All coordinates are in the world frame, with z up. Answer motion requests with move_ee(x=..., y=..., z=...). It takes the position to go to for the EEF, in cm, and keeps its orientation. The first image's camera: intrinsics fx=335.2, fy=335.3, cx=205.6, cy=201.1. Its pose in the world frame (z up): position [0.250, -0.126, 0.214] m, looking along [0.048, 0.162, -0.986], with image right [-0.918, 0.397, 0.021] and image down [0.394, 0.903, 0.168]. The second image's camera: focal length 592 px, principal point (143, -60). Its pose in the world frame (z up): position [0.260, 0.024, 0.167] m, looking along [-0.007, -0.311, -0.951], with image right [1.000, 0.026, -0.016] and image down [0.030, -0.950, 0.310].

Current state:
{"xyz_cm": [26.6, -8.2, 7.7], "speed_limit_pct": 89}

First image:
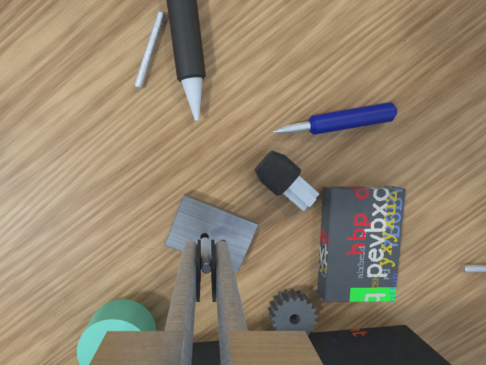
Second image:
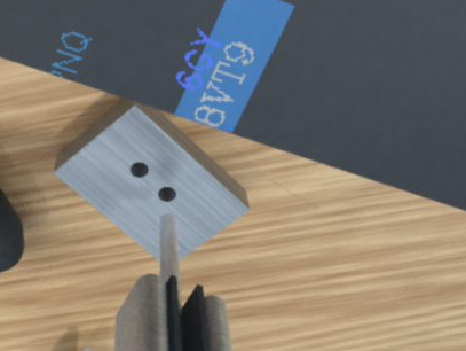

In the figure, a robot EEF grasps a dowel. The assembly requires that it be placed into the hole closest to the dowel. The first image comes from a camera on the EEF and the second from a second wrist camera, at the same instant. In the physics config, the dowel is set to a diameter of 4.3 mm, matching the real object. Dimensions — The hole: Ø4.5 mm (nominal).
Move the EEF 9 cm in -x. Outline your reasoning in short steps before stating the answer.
Now at [26.6, -8.2, 7.7]
Move by [-9.0, 0.0, 0.0]
x: 26.6 - 9.0 = 17.6
y: -8.2 + 0.0 = -8.2
z: 7.7 + 0.0 = 7.7
Answer: move_ee(x=17.6, y=-8.2, z=7.7)
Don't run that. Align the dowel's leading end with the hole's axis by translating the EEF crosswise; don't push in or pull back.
move_ee(x=26.6, y=-8.2, z=7.7)
